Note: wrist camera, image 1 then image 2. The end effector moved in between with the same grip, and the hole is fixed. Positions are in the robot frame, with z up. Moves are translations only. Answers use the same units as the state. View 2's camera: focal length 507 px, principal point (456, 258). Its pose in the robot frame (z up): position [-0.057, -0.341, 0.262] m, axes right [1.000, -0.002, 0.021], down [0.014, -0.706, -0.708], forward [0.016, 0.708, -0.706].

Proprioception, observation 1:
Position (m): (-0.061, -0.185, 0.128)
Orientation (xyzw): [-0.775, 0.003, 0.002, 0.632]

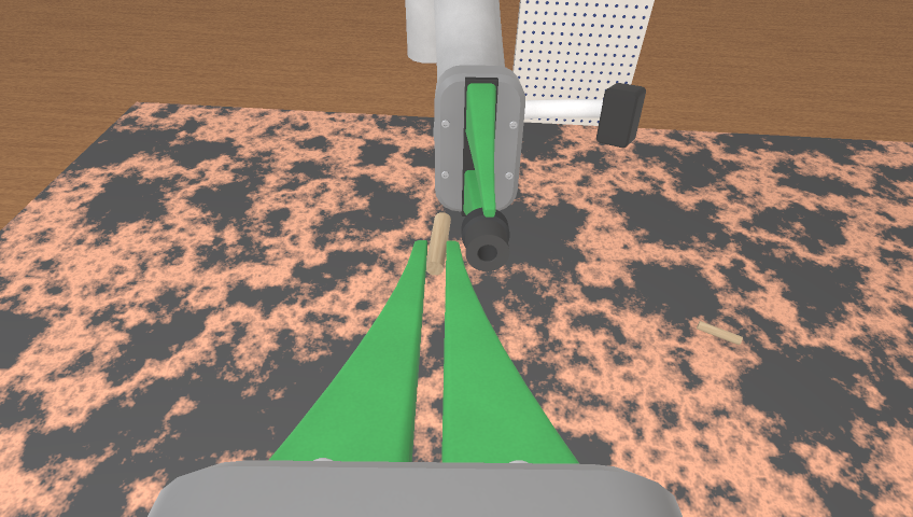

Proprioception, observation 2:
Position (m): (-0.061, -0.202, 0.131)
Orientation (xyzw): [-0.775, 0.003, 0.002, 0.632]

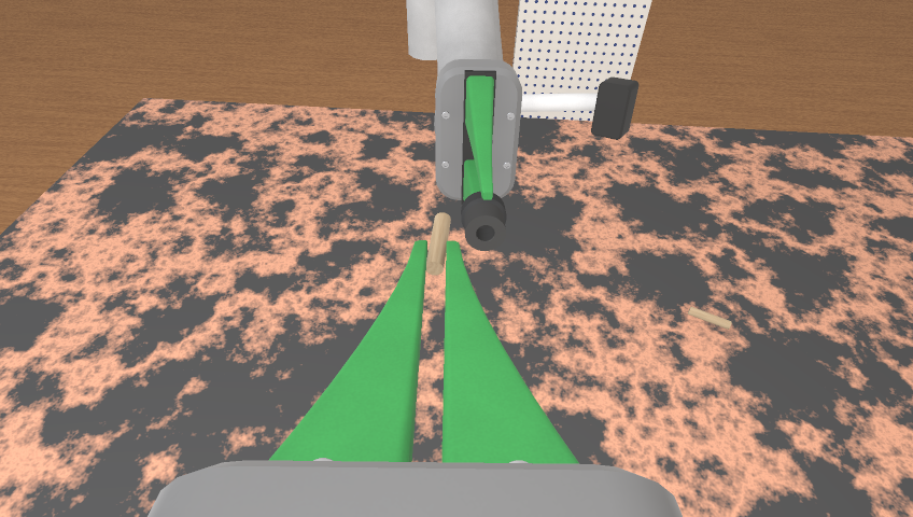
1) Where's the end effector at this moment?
(-0.061, -0.202, 0.131)
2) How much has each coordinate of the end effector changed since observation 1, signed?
(0.000, -0.017, 0.003)
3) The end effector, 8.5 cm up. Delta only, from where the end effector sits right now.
(0.000, 0.000, 0.085)
